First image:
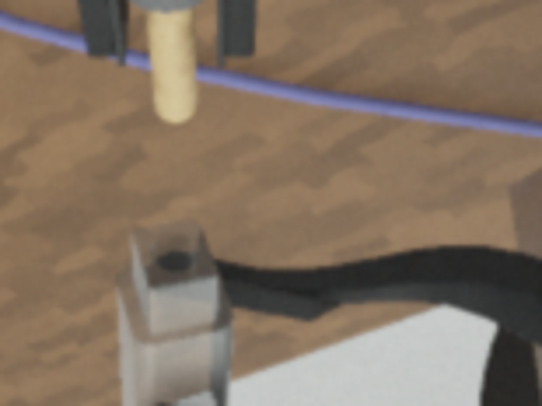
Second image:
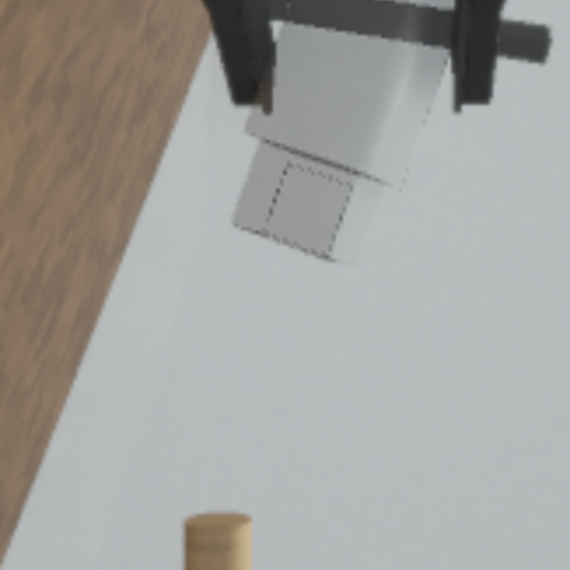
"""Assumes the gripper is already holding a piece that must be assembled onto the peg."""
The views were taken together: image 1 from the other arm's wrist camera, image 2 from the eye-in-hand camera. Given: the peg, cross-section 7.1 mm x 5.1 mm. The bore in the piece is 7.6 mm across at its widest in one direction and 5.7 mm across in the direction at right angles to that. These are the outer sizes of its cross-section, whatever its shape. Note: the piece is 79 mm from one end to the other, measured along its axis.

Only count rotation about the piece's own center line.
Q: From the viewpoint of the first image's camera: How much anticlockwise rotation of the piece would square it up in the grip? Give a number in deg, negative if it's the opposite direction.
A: -16
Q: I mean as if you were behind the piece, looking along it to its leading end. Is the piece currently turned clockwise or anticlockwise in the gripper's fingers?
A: clockwise
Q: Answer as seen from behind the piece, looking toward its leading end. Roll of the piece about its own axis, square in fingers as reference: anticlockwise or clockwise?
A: clockwise
